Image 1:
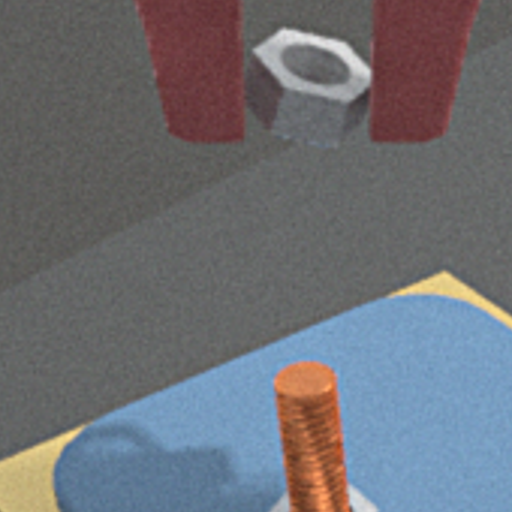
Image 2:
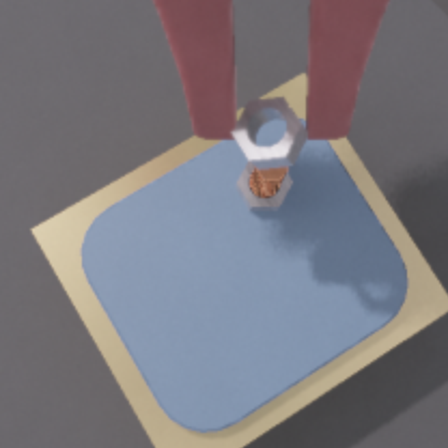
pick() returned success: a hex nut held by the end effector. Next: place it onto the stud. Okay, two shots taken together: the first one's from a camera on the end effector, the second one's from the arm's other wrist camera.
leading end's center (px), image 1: (299, 112)
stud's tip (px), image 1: (304, 378)
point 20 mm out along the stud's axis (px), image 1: (283, 189)
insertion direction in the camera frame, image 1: [0.09, 0.90, 0.43]
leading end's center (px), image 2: (275, 139)
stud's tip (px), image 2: (272, 165)
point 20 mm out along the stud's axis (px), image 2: (284, 139)
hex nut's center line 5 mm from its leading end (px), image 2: (266, 128)
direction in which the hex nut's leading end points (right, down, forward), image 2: [0.27, 0.35, 0.89]
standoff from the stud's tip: 27 mm
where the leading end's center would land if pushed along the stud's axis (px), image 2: (261, 173)
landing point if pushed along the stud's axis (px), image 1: (327, 367)

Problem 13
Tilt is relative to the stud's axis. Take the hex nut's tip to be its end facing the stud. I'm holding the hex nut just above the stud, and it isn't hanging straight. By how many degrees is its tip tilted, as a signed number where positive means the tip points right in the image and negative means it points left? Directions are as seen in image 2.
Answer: 21°

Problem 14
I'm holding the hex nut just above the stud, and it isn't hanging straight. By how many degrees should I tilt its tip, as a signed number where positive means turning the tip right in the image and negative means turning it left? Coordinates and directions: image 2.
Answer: -21°

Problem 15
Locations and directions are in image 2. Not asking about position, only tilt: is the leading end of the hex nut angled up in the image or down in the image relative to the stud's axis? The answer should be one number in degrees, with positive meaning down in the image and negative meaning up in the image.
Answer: 6

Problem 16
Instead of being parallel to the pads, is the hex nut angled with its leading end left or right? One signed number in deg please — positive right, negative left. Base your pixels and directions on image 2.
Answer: 16

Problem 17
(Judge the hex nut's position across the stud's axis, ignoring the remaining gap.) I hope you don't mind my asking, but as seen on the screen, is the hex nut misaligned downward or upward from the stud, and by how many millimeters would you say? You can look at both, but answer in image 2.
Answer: Downward, 2 mm

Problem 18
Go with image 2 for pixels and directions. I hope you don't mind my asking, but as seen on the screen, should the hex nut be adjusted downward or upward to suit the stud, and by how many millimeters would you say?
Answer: Upward, 2 mm
